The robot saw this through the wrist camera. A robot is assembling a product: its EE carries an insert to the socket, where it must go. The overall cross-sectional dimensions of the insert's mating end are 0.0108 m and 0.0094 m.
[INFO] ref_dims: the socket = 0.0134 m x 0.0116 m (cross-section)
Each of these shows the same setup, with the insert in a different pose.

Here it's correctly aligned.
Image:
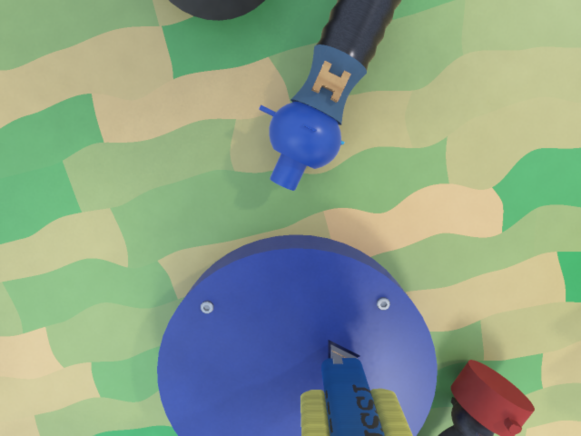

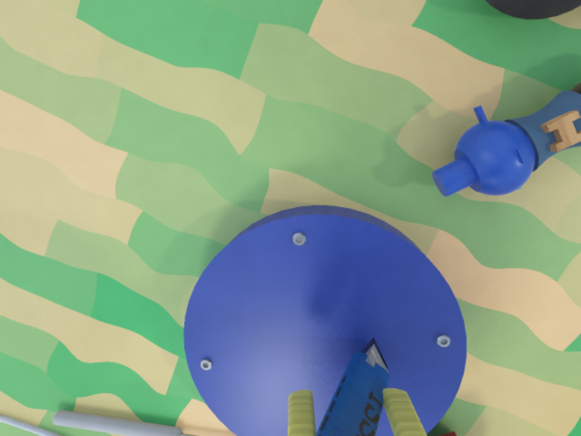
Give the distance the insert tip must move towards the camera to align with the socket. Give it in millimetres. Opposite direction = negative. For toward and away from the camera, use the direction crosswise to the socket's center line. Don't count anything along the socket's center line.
0.0

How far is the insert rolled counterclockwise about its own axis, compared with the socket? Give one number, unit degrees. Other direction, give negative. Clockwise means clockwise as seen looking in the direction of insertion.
5.3
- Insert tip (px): (373, 359)
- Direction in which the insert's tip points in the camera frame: [0.42, -0.20, 0.88]

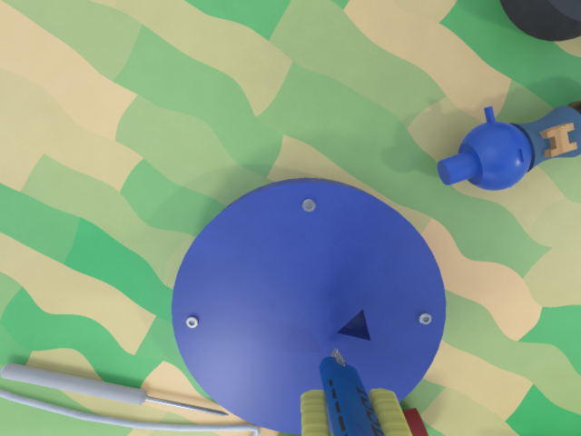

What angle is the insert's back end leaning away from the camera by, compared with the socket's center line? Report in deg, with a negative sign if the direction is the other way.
-6.9

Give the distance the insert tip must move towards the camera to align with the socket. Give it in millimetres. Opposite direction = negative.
6.8

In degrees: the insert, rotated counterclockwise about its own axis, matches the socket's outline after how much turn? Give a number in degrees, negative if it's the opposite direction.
-15.7
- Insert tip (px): (335, 363)
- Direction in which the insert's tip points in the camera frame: [-0.03, -0.08, 1.00]

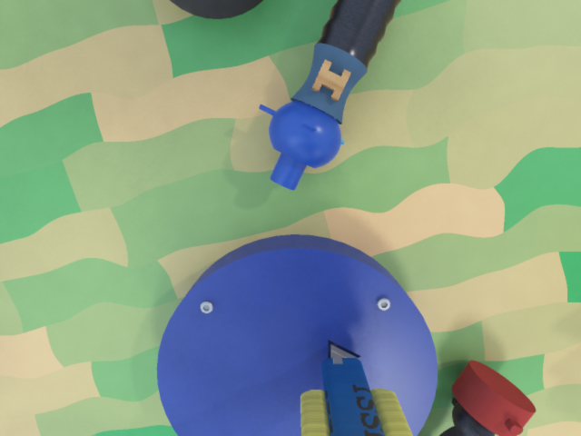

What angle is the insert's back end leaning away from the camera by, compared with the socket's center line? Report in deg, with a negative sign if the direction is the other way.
-0.1

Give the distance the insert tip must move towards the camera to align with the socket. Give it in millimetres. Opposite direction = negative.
0.2

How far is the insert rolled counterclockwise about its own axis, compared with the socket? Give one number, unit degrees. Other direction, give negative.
0.0
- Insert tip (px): (339, 357)
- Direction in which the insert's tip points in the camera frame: [0.01, -0.21, 0.98]

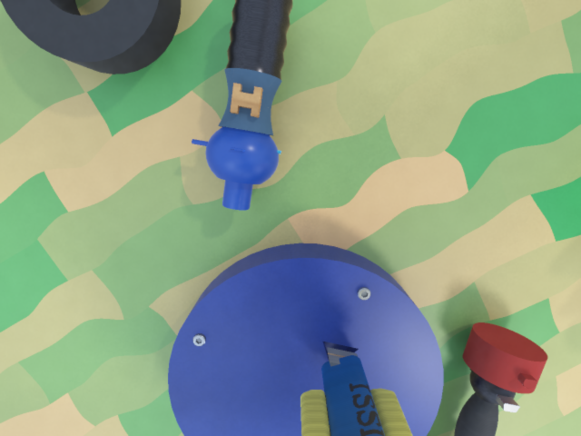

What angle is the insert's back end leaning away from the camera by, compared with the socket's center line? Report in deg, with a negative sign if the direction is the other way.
-0.2

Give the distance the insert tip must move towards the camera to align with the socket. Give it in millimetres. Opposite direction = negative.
0.1

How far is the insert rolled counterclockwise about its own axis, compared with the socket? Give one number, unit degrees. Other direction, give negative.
0.0
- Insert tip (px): (339, 357)
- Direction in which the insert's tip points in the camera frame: [0.01, -0.21, 0.98]

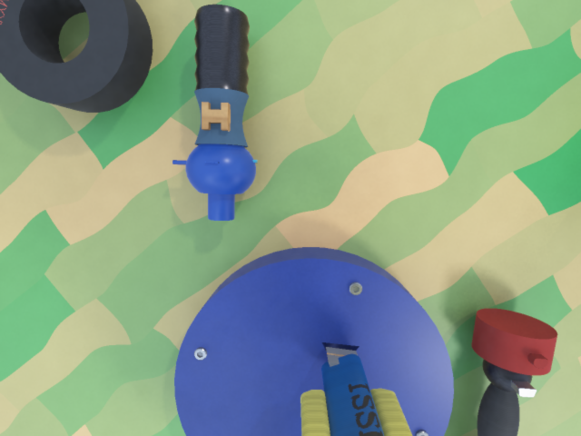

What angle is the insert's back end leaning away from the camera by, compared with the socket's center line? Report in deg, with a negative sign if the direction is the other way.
6.2

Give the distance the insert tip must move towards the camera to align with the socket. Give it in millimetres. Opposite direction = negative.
0.2

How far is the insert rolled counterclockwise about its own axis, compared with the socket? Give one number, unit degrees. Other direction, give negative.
-3.5
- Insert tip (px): (339, 356)
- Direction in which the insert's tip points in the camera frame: [0.00, -0.24, 0.97]
